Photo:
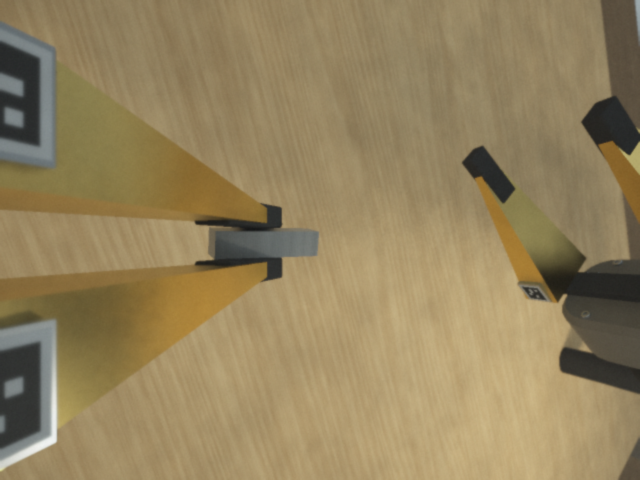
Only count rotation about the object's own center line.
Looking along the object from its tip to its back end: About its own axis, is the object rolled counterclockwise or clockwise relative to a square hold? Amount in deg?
counterclockwise, 10°

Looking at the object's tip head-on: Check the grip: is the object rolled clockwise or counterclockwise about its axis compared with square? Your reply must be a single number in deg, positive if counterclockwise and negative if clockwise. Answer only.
10

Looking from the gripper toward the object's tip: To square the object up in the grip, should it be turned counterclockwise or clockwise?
counterclockwise
